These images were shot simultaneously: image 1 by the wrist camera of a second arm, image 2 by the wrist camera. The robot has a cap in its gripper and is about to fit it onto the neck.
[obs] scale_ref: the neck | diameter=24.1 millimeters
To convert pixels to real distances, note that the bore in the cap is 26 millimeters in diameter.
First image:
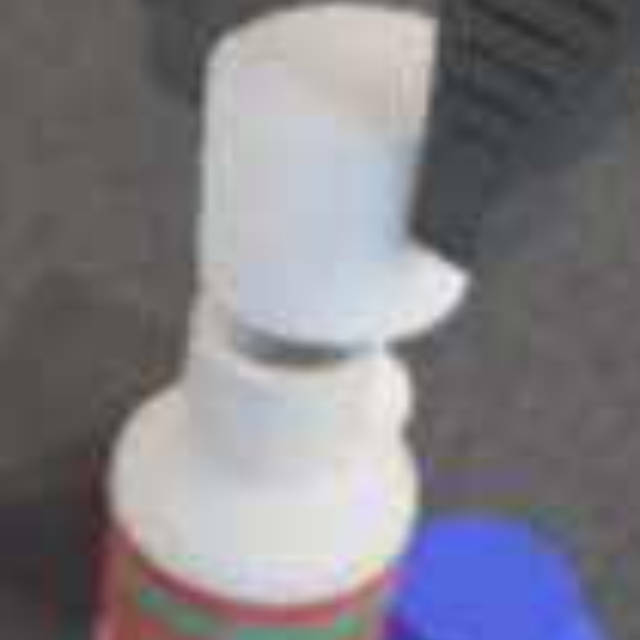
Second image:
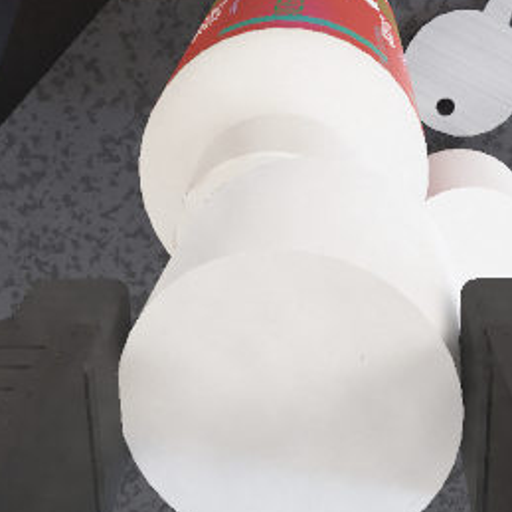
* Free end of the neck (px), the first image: [289, 320]
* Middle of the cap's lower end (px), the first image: [331, 268]
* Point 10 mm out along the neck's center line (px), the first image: [299, 255]
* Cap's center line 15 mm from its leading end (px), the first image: [343, 155]
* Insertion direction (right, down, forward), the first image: [-0.02, 0.69, 0.73]
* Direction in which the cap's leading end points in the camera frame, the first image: [0.03, 0.73, 0.69]
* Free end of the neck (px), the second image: [272, 249]
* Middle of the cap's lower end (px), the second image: [313, 290]
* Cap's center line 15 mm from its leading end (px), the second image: [299, 355]
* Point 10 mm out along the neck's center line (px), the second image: [267, 283]
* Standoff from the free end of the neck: 11.3 mm
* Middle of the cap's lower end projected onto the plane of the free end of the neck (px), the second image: [315, 251]
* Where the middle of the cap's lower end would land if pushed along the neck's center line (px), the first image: [317, 342]
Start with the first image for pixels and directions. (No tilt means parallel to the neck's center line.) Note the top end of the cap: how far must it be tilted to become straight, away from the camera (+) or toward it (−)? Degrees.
-3°
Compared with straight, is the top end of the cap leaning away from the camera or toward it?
Away
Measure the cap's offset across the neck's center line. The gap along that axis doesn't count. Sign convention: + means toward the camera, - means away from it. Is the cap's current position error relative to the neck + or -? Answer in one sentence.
The error is +.
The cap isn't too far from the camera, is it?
No, it isn't.
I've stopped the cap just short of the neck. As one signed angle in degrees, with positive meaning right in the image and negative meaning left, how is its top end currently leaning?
-3°
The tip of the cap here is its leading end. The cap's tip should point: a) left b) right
a
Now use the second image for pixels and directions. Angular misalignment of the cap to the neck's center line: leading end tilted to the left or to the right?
Right
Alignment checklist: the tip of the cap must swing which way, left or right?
left
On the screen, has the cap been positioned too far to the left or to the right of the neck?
It has been positioned too far to the right.
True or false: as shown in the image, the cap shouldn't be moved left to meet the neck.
False
